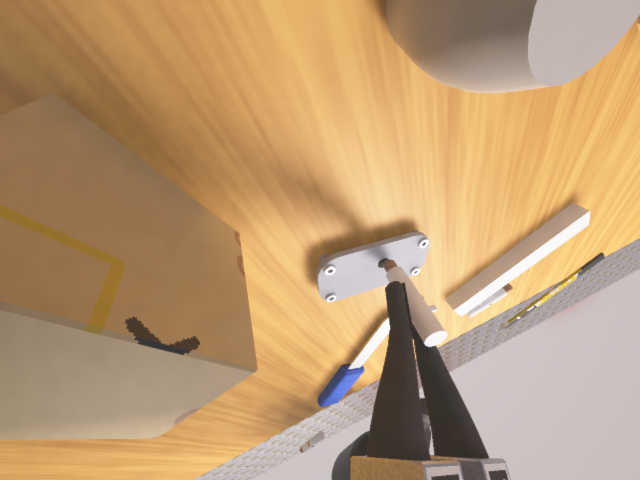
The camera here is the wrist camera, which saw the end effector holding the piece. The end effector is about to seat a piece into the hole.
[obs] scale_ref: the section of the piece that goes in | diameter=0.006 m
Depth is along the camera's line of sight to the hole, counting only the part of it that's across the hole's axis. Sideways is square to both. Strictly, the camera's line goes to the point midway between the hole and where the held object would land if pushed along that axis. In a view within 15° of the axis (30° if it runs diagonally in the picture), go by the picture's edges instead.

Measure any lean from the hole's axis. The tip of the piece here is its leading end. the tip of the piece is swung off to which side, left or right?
right
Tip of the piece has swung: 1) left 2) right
2
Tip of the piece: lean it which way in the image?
Left
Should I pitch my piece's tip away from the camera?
No.
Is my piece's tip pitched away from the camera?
Yes.
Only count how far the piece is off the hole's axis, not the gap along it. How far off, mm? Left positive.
-1.7 mm
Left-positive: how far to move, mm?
1.7 mm
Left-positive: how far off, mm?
-1.7 mm
